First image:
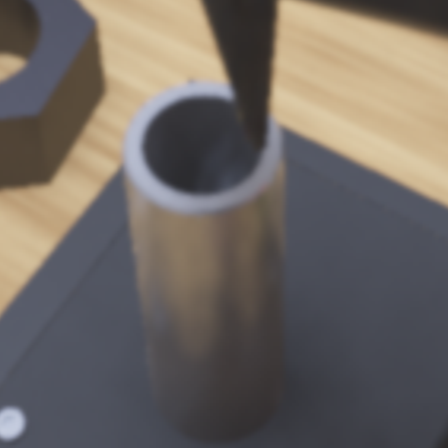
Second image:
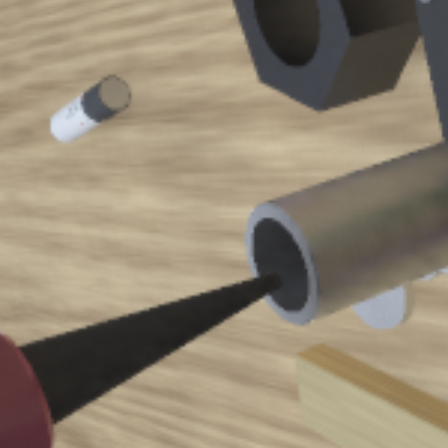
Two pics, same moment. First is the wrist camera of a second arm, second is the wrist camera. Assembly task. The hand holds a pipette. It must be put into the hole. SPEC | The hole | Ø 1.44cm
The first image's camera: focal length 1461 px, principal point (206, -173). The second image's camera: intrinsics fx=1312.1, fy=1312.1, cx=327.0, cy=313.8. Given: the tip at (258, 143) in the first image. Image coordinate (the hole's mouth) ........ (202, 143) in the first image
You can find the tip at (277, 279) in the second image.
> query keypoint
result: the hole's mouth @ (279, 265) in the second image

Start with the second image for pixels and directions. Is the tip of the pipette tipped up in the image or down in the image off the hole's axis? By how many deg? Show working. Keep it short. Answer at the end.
Tip at (277, 279)
30 mm back along its center line: (83, 364)
If it were straight, that would be at (82, 353)
The difference has a component of 11.4 px down in the image
At about 7.9 px/mm, that's 11.4 / 7.9 = 1.4 mm
Its back end leans asin(1.4 / 30) = 3° that way, so its tip points up in the image
Final answer: 3 degrees up
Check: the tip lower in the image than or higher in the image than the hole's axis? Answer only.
Lower
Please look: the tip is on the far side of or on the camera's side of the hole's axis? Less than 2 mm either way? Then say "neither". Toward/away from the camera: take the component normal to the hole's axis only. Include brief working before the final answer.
The second image: tip at (277, 279), hole at (279, 265)
The first image: tip at (258, 143), hole at (202, 143)
Let g be the gap along the axis, d the offset away from the second image's camera, and s the offset downward in the second image
s ≈ 1.7 mm
In the second image it looks 1.0 mm out along the axis: 0.87 g + 0.48 d = 1.0
In the first image it looks 6.2 mm across the axis (right is positive): -0.92 d - 0.38 s = 6.2
Solving: g = 5.3 mm, d = -7.4 mm
Final answer: Camera's side
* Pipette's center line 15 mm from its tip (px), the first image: (248, 59)
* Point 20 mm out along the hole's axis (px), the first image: (195, 28)
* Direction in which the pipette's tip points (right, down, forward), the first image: [0.10, 0.73, 0.68]
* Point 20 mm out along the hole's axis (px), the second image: (160, 310)
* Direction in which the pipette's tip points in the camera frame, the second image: [0.80, -0.37, 0.46]
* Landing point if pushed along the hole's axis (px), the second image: (308, 267)
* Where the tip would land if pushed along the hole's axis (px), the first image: (259, 172)
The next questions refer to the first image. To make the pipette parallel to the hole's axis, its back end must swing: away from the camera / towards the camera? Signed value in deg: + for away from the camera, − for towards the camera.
2
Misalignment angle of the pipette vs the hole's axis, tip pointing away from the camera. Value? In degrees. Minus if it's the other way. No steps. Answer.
2
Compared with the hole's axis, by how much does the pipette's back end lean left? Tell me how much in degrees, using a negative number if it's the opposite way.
3
